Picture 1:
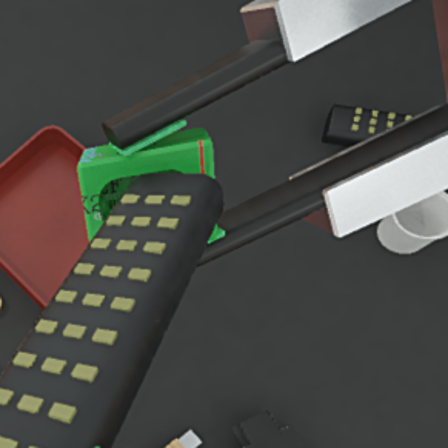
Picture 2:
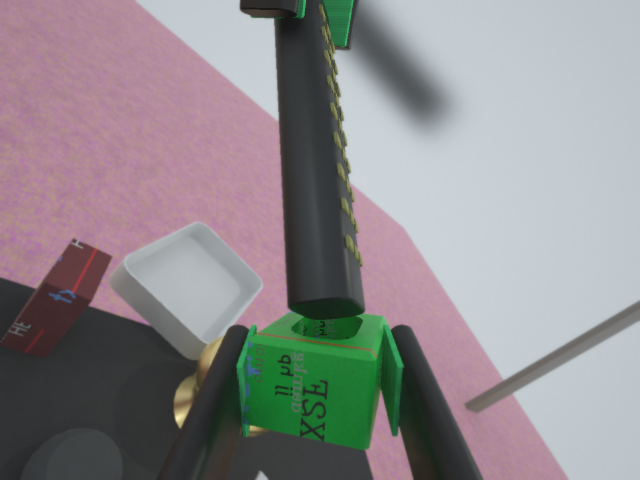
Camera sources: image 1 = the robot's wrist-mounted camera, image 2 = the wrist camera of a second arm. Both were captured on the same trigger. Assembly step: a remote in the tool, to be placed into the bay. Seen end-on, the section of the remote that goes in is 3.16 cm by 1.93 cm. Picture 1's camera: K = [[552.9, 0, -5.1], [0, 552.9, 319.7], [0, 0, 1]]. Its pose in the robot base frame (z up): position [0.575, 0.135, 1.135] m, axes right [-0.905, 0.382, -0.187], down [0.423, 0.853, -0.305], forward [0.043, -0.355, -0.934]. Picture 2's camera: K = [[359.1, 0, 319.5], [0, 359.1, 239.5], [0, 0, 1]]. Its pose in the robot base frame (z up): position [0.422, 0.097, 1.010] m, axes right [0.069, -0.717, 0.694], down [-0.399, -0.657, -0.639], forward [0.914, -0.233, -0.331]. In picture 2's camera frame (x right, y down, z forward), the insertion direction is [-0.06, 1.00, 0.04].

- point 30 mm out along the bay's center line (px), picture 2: [335, 231]
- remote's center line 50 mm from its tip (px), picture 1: [120, 292]
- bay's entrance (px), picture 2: [329, 323]
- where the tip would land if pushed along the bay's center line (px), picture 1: [173, 192]
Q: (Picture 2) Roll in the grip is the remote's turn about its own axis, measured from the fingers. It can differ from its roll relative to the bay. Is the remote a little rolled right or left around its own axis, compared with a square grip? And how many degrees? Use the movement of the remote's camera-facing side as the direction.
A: right, 19°
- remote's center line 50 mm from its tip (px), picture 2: [316, 167]
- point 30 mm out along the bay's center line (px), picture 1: [145, 230]
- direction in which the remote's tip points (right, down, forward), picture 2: [0.08, 0.93, -0.37]
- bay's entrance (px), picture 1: [145, 201]
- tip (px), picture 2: [329, 311]
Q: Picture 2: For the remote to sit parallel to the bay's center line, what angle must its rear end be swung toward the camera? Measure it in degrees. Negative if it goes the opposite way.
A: 24
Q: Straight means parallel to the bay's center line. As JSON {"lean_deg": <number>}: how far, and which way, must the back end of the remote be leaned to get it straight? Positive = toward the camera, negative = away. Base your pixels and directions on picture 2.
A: {"lean_deg": 24}
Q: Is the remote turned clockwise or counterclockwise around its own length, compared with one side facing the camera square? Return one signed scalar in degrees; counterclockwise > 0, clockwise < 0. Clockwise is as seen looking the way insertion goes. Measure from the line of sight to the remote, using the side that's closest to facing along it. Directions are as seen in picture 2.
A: -14
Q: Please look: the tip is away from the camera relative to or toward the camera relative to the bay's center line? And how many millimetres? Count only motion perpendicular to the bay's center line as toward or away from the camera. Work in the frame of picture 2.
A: toward, 9.9 mm
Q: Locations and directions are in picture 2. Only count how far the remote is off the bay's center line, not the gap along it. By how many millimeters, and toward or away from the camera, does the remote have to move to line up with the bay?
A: 9.9 mm away from the camera.
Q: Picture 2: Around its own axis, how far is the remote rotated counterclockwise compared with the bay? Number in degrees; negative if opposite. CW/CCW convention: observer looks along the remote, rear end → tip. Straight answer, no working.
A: -2
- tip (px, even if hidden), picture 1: [174, 197]
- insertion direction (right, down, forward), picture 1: [0.23, -0.47, 0.85]
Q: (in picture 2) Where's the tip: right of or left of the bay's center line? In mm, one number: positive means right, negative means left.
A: -0.3
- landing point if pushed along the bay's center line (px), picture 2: [327, 332]
